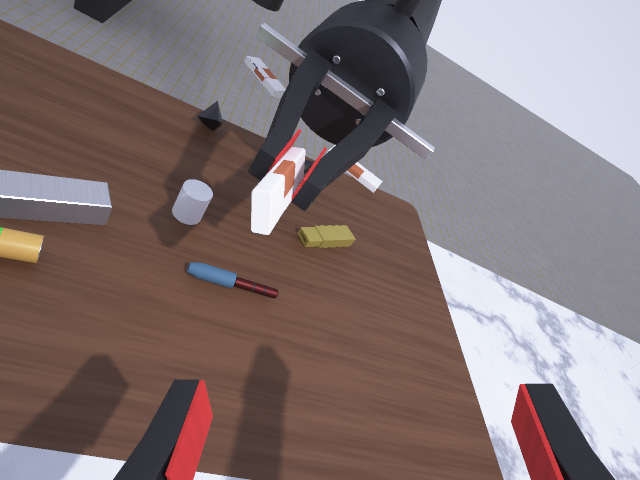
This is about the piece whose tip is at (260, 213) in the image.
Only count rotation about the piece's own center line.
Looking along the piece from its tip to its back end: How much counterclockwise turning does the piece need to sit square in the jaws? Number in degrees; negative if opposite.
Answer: -28.1
